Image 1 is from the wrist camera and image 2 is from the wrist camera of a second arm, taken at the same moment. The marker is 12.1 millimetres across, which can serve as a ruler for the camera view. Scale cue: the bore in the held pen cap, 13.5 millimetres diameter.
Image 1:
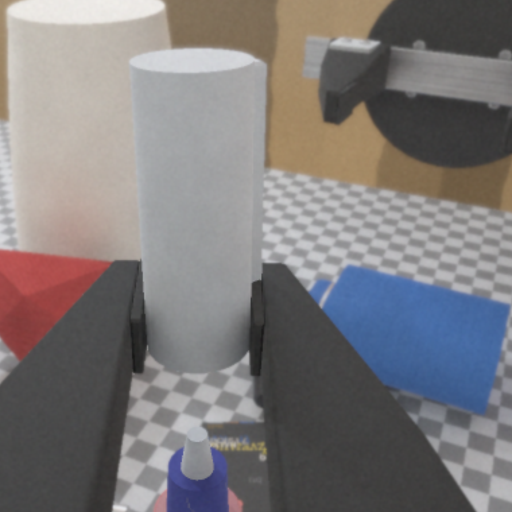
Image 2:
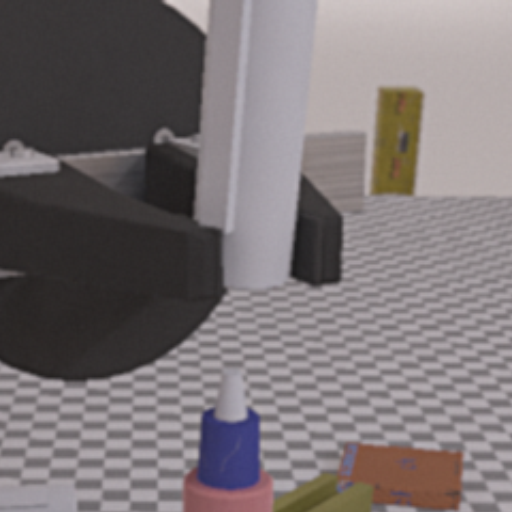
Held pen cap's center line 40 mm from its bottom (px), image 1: (193, 106)
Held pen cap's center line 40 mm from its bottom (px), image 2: (261, 25)
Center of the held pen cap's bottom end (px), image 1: (198, 343)
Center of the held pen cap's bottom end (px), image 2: (239, 273)
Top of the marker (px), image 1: (197, 434)
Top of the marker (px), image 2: (231, 372)

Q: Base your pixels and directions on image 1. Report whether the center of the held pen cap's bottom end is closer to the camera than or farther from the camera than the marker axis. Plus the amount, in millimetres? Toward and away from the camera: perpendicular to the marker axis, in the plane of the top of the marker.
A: Farther, 2 mm
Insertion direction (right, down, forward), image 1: [0.00, 0.86, 0.50]

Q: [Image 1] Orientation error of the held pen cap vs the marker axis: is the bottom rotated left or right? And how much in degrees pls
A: Right, 0.9 deg
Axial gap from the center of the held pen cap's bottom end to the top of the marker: 18 mm
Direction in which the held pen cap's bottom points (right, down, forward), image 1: [0.02, 0.90, 0.44]
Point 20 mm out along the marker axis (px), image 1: (196, 345)
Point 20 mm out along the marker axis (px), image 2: (235, 261)
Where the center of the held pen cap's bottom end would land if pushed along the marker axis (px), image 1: (199, 424)
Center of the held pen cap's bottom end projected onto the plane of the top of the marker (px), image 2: (236, 376)

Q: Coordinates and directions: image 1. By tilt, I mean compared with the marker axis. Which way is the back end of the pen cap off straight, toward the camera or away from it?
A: Away from the camera, by 4.3°.

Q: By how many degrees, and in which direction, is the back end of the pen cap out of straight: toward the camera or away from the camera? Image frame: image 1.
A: 4.3°, away from the camera
